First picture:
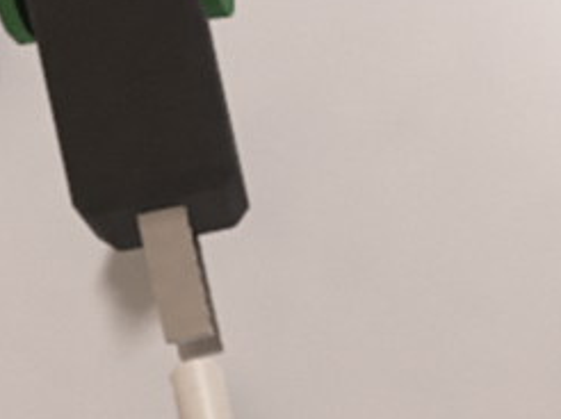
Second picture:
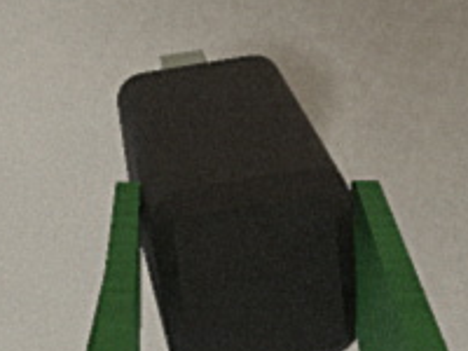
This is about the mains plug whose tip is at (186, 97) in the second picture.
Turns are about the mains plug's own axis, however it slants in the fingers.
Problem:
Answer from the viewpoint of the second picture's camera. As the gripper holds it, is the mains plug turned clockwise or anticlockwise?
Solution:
anticlockwise
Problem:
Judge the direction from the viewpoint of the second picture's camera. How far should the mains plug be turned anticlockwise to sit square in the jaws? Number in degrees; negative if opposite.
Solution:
-7
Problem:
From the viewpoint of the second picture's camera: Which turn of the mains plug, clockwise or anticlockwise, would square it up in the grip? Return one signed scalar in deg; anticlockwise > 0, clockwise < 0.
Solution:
-7
